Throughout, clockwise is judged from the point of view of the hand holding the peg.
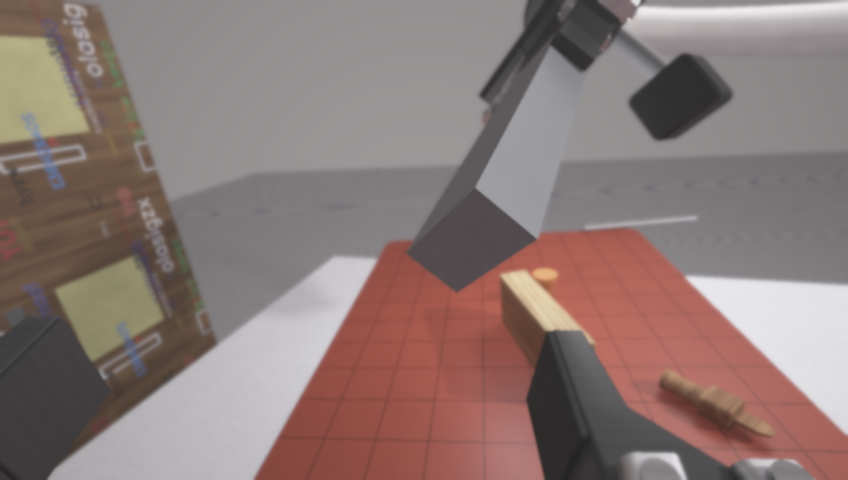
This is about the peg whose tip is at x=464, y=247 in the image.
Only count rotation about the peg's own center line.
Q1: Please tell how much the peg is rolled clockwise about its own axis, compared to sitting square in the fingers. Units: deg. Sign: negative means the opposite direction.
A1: -4
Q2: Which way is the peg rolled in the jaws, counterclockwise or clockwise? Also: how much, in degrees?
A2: 4 degrees counterclockwise
